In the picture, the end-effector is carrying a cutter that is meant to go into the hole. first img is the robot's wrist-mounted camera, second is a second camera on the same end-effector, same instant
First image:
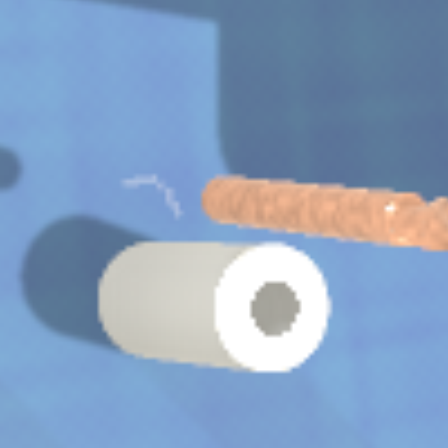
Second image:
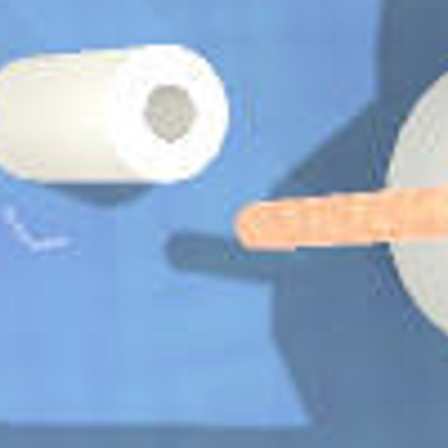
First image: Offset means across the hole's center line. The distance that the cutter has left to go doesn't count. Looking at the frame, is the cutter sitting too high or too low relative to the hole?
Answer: Too high
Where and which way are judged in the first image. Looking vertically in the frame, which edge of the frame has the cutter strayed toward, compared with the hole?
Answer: The top edge
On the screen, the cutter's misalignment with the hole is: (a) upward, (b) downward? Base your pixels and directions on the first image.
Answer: (a) upward
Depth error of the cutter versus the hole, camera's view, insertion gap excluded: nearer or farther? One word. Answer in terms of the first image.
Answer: nearer
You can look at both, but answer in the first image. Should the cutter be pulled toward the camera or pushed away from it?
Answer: pushed
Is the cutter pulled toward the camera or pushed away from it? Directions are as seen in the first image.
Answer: pulled
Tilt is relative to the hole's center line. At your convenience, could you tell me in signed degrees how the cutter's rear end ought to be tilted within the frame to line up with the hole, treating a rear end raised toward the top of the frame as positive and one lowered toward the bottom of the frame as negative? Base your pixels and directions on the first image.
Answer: +3.4°
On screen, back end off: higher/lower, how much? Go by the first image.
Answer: Lower, 3.4°
